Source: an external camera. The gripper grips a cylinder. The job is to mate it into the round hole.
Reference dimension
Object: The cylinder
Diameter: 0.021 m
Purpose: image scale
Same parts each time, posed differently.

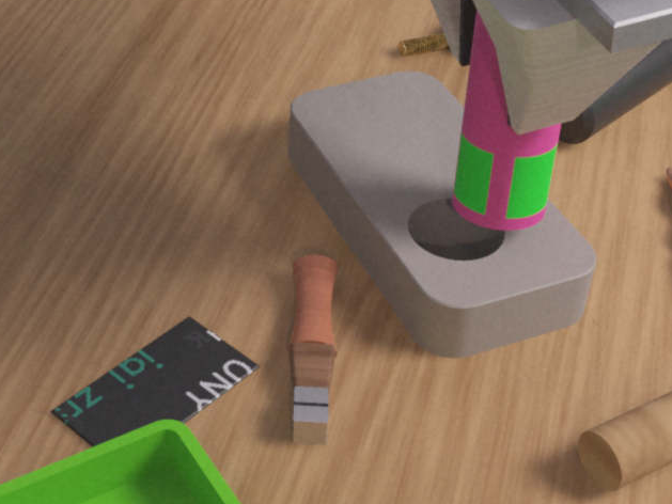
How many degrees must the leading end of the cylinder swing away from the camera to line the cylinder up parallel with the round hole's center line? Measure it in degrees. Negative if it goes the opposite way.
+6
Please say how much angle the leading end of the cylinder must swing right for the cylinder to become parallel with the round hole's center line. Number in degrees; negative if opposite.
-1
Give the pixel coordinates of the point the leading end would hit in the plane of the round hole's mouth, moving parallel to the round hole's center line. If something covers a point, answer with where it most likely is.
(495, 222)

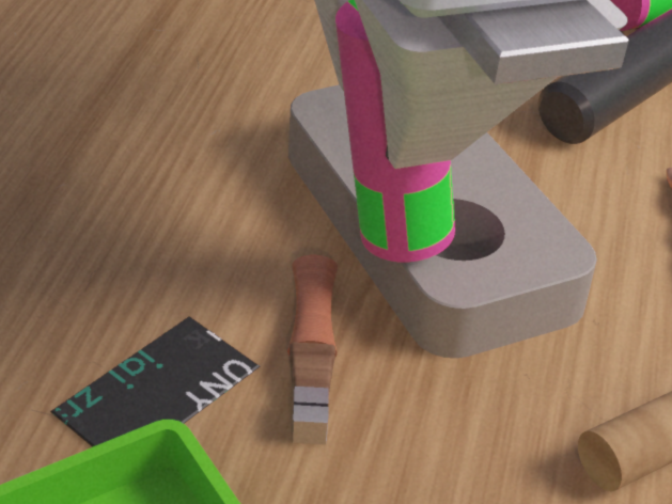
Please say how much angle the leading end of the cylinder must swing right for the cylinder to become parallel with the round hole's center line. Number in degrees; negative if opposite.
-9
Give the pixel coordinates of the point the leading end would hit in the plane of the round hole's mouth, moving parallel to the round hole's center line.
(406, 240)

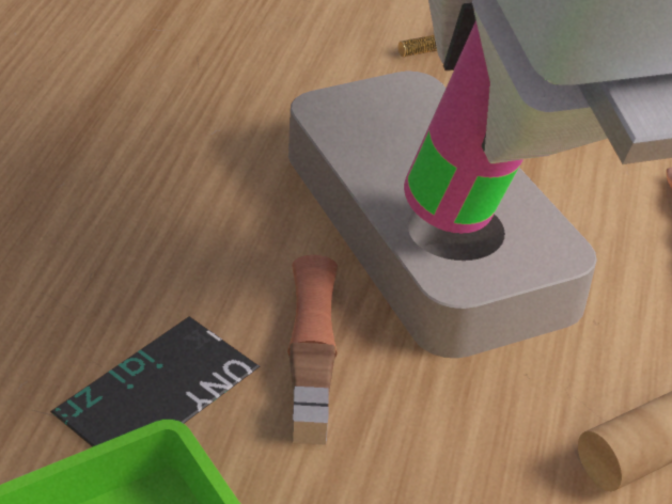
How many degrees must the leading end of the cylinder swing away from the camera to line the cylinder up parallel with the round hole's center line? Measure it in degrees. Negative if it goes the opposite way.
-8
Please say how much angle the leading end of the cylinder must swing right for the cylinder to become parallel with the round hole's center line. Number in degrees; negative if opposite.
+13
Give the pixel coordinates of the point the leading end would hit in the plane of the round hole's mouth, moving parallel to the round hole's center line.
(444, 230)

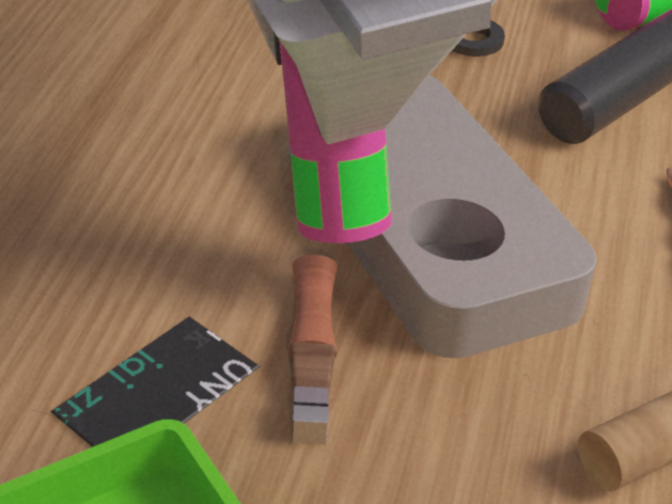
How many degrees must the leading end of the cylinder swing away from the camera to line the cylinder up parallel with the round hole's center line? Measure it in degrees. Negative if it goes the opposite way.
+16
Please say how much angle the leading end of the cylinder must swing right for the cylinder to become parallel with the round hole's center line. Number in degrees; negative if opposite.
-9
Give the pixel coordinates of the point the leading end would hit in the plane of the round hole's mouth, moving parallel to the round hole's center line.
(343, 238)

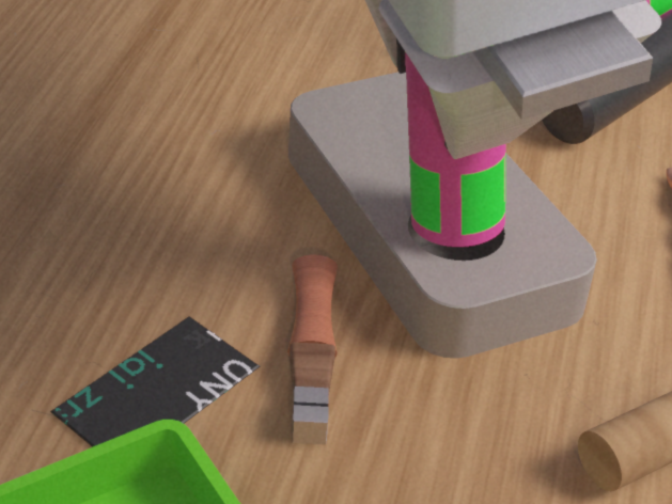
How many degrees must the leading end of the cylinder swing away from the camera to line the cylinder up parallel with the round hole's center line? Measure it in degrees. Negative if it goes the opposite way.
+4
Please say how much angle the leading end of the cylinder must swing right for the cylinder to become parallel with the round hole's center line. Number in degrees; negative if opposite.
-8
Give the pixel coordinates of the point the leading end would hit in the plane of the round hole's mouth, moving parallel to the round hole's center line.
(456, 228)

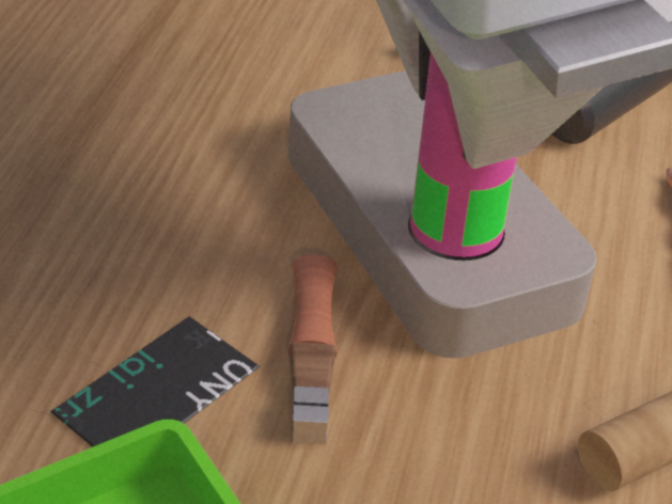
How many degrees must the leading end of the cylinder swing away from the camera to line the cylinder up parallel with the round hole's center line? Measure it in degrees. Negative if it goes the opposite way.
0
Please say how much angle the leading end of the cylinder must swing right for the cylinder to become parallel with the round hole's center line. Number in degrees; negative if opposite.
0
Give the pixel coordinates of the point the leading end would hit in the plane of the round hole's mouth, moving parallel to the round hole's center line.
(456, 228)

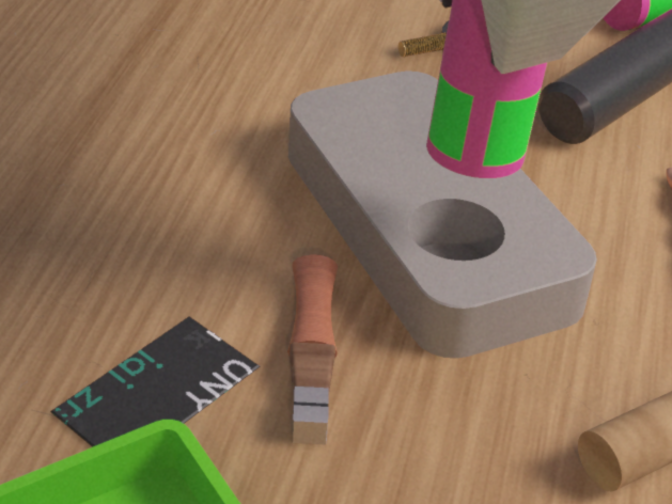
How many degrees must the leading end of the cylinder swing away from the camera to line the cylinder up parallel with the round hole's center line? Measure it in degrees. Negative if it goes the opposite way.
+5
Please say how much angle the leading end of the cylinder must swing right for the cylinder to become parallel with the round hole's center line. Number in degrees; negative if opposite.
+3
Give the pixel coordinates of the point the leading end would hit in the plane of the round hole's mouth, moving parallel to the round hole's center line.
(461, 236)

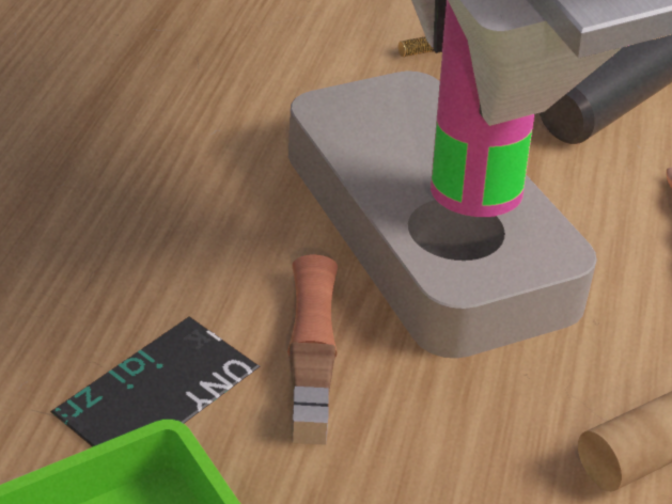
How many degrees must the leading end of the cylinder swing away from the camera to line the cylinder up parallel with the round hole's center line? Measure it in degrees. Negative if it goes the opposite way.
+3
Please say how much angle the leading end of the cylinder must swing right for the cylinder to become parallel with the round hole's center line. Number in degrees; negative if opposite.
-2
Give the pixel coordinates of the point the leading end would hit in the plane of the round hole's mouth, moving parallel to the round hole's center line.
(473, 211)
